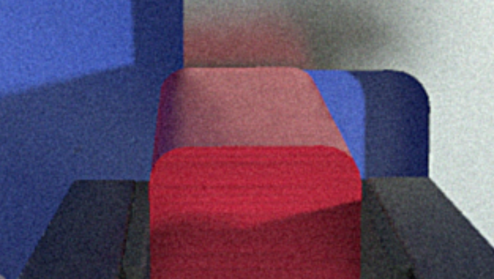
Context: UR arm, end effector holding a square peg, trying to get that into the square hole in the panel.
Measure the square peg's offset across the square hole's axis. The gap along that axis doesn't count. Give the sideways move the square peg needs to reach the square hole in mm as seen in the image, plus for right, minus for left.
+14 mm
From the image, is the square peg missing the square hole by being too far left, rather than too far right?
Yes
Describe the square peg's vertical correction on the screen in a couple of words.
Move it down
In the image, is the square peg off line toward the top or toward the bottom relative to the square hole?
Toward the top
